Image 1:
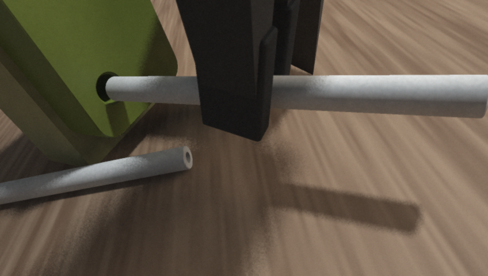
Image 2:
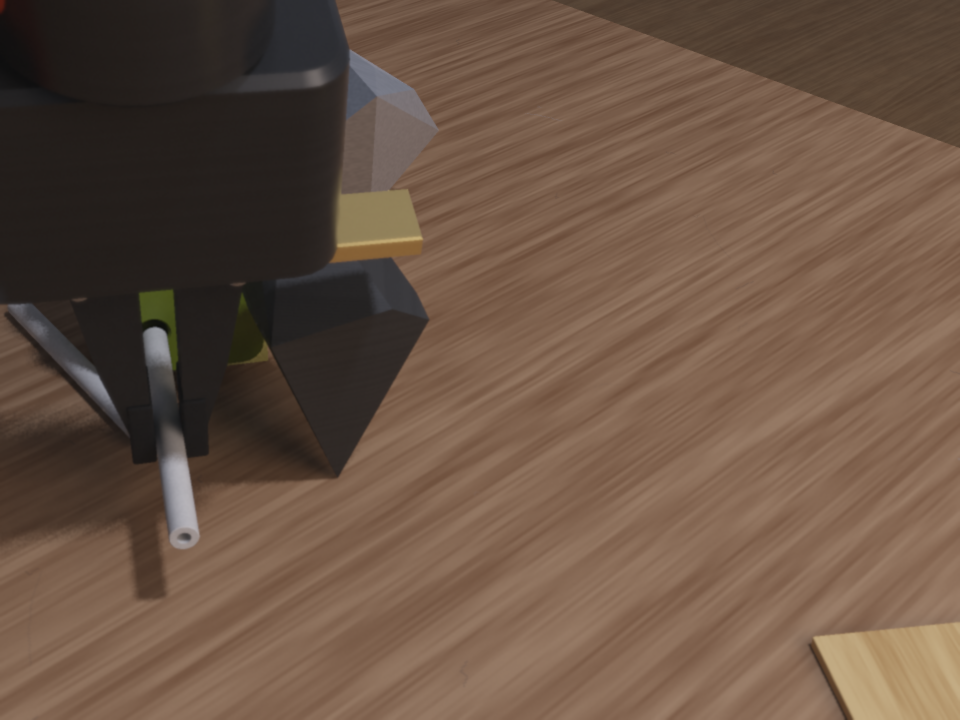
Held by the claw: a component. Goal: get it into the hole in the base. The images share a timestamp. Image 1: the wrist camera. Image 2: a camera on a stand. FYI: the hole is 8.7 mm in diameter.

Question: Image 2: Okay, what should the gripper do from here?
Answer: It's lined up and straight, so push it straight in.
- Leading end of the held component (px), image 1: [116, 88]
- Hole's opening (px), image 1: [110, 88]
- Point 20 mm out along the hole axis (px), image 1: [160, 89]
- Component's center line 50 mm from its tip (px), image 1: [269, 92]
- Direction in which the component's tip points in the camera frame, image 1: [-0.88, -0.09, 0.47]
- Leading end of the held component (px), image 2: [154, 338]
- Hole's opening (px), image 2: [153, 333]
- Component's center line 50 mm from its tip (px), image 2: [169, 441]
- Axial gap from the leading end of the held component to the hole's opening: 2.4 mm
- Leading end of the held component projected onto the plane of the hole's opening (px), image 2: [153, 333]
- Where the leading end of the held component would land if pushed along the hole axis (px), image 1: [110, 88]
